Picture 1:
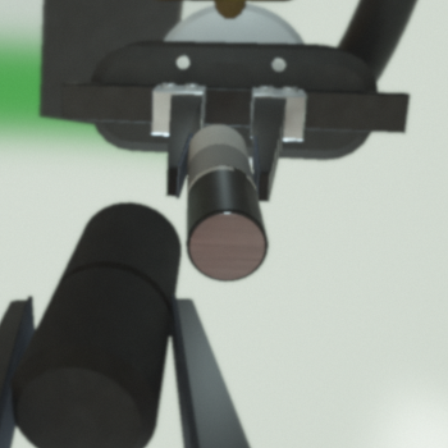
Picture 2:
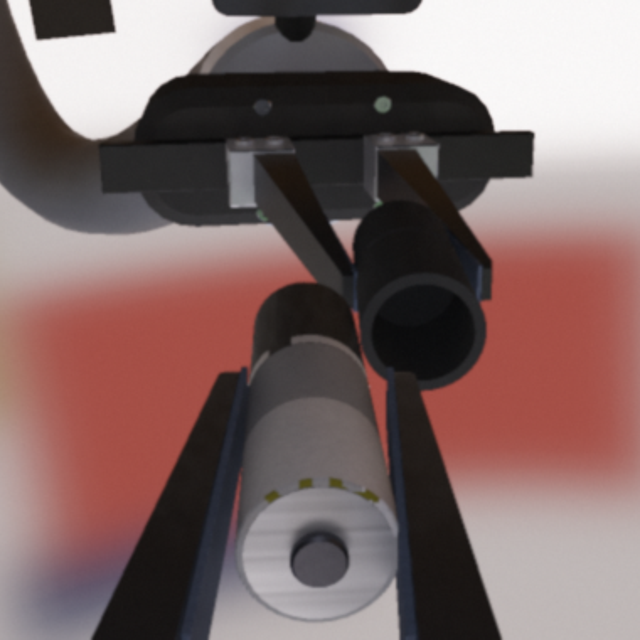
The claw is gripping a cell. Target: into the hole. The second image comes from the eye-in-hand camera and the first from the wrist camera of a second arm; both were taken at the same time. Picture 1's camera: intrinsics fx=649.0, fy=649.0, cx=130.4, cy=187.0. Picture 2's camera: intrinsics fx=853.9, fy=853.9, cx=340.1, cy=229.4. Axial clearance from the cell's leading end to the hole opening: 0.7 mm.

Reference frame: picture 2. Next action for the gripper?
Swing the cell's tail end 3° left, pivoting on its leading end. Move the cell 17 mm right and 3 mm away from the camera. Then guide it straight in.

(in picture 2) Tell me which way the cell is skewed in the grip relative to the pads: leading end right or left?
left
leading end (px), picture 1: x=227, y=247
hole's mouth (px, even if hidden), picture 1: x=130, y=249
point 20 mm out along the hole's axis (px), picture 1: x=144, y=204
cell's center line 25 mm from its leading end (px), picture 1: x=221, y=191
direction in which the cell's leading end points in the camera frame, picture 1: [-0.09, 0.38, -0.92]
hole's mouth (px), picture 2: x=423, y=333
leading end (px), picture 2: x=304, y=328
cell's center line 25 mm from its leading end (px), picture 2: x=310, y=413
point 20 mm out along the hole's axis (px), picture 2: x=441, y=399
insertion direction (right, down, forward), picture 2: [-0.01, -0.28, 0.96]
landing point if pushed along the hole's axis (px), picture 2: x=304, y=326
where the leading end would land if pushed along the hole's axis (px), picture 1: x=227, y=249
